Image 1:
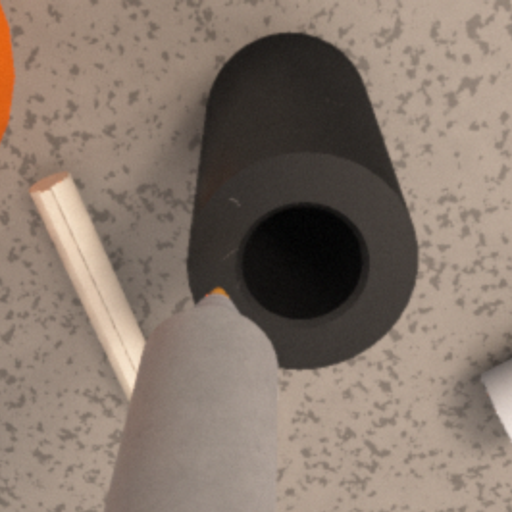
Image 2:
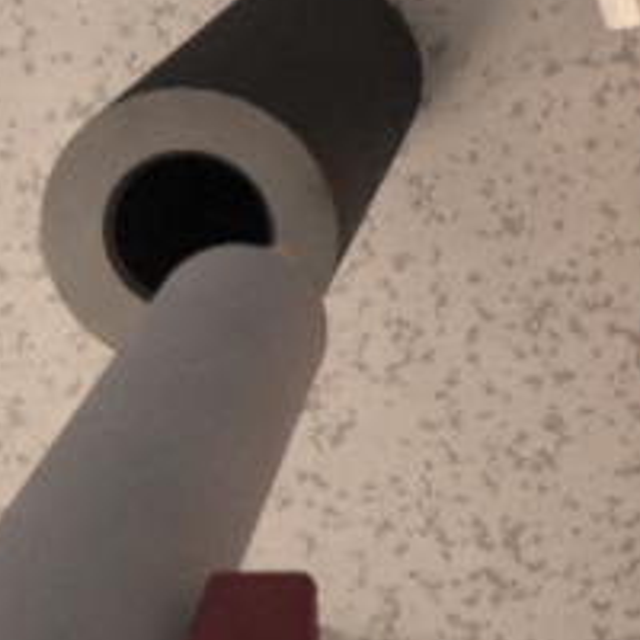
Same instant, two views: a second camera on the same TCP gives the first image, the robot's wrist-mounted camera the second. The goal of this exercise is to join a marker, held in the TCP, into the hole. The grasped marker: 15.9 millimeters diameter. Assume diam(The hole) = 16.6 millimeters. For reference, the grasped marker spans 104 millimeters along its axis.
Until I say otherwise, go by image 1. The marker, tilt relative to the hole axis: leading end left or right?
Right
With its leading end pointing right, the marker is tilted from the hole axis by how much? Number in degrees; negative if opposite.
2
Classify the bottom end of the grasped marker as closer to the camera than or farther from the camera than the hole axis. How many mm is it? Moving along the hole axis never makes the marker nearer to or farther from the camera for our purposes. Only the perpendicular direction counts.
0.3 mm farther
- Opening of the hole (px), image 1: (302, 267)
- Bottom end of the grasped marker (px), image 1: (218, 293)
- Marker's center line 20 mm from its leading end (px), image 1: (209, 363)
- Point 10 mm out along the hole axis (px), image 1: (305, 297)
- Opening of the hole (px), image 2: (188, 233)
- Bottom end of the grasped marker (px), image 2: (281, 252)
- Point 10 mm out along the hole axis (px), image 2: (164, 264)
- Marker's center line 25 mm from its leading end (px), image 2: (232, 343)
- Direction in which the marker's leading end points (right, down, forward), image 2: [-0.02, -0.19, 0.98]
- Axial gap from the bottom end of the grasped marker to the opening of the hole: 7.3 mm
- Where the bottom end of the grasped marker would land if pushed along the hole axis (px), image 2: (295, 230)
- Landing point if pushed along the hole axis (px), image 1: (219, 271)
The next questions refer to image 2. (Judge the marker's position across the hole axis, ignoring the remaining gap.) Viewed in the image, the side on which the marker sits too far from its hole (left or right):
Right
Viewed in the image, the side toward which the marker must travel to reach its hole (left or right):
Left
